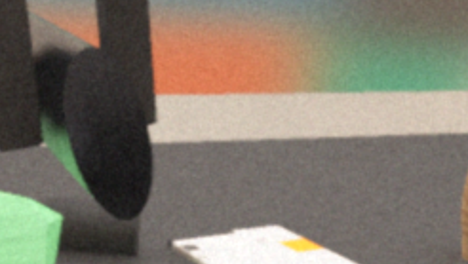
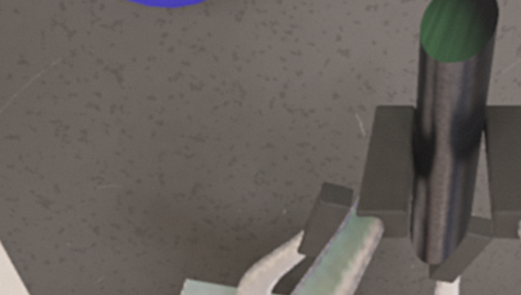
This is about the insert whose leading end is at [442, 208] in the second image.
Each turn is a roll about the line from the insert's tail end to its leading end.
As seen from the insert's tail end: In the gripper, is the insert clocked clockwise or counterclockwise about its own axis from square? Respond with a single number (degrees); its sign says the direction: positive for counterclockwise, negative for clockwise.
-11
